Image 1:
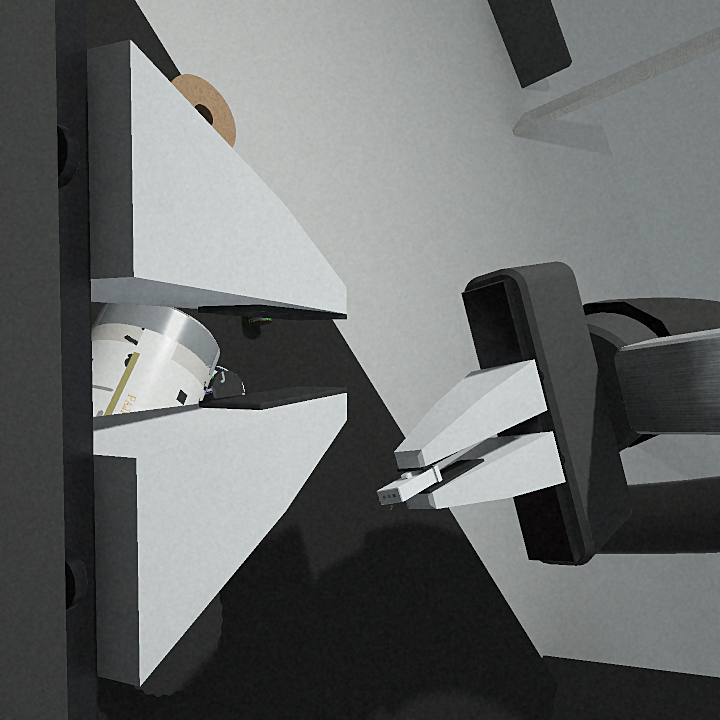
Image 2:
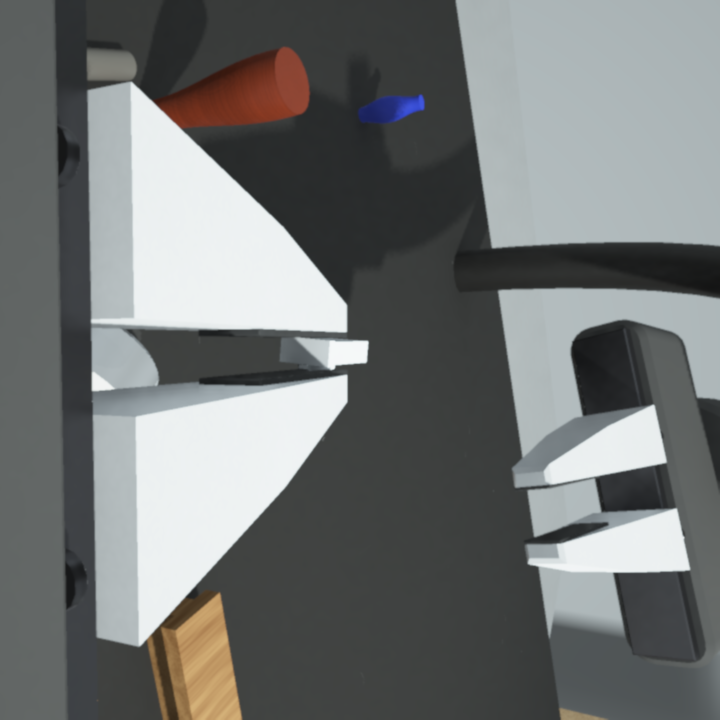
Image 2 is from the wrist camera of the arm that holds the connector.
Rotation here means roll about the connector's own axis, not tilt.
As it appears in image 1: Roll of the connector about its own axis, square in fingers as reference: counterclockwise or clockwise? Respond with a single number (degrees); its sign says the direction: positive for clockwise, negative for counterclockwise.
-6
